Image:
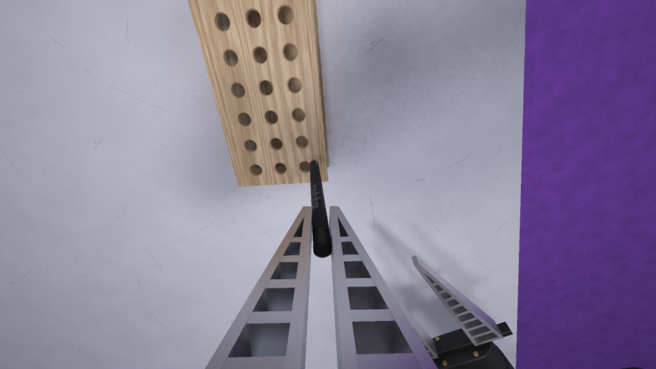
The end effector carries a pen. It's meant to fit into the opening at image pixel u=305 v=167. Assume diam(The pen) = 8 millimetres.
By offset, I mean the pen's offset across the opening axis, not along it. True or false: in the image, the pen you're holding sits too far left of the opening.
False

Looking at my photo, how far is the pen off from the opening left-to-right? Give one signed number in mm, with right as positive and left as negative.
+5.5 mm

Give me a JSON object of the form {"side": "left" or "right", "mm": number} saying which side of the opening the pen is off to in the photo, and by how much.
{"side": "right", "mm": 5.5}

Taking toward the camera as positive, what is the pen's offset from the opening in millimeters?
12.0 mm

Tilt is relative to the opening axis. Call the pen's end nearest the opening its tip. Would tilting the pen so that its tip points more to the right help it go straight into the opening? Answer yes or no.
yes

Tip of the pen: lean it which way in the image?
Right

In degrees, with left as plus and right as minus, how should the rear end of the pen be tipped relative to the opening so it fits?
+6°

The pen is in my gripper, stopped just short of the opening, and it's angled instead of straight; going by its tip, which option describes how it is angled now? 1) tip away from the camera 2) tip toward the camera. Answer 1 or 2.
1

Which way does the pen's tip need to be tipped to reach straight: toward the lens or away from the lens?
Toward the lens, by 6°.
